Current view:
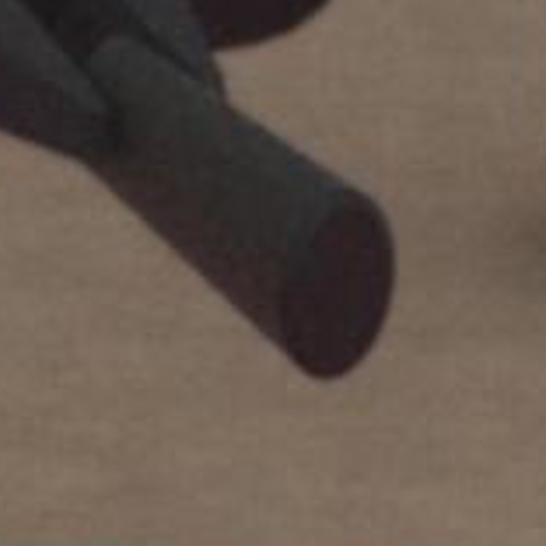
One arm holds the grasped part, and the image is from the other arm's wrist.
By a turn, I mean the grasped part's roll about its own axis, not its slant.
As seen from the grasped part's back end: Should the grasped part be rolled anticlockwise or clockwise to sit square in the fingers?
Clockwise
